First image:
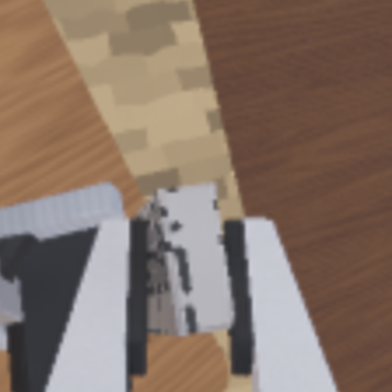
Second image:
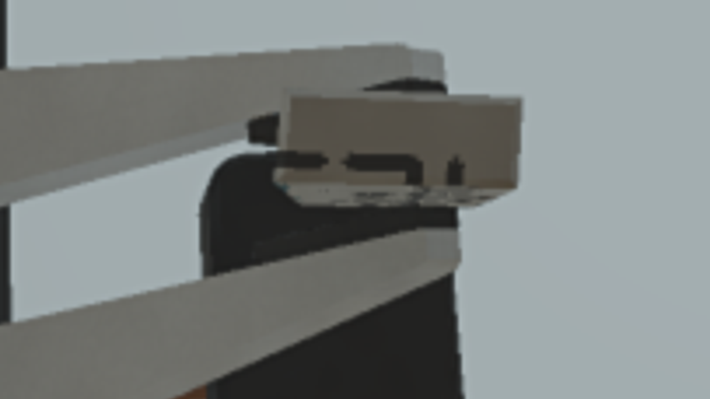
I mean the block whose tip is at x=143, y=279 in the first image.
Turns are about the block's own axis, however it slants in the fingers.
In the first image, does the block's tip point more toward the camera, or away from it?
away
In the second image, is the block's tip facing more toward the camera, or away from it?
toward
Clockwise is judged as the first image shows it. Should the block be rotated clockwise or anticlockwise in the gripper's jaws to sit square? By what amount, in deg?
8 deg clockwise
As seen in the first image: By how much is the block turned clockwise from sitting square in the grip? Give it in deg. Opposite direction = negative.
-8
